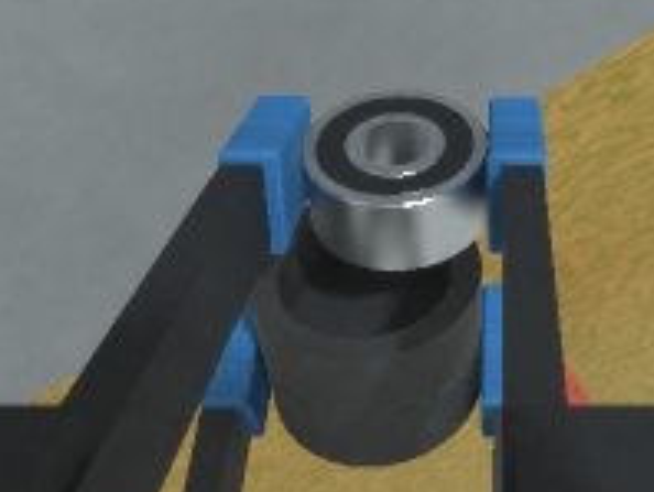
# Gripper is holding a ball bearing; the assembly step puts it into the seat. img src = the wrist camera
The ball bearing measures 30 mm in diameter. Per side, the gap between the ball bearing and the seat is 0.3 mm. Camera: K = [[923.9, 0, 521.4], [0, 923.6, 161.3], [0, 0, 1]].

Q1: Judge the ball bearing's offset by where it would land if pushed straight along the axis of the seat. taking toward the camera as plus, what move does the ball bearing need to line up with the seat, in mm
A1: +2 mm
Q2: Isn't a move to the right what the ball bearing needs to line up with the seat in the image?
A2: No
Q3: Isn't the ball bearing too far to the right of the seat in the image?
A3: Yes
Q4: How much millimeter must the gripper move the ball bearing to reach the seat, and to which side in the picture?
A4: 7 mm to the left
